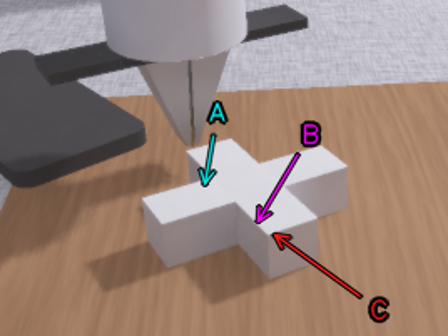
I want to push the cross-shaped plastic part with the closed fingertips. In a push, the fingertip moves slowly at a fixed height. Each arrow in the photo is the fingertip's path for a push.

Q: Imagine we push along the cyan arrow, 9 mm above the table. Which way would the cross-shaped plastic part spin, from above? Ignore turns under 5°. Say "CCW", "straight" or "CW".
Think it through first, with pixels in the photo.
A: The push goes from (213, 135) to (204, 183).
In the photo, it goes mostly down.
The center of mass is at (248, 203).
The push's line passes left of the center of mass.
Pushing down, left of the center of mass, turns it counterclockwise.
Answer: CCW
